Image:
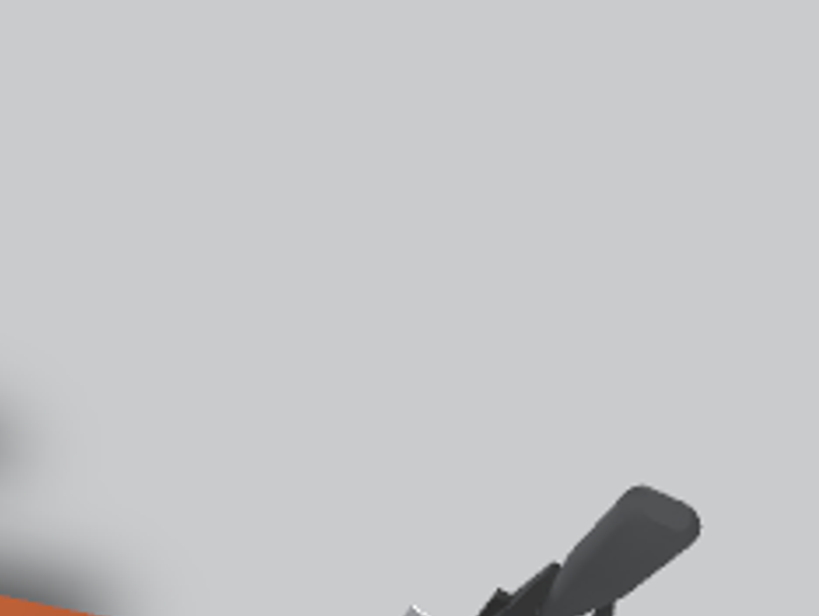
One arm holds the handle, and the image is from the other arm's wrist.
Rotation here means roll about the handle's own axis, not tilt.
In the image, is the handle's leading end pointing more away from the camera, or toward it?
toward
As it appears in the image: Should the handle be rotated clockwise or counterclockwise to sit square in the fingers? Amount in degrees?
clockwise, 14°
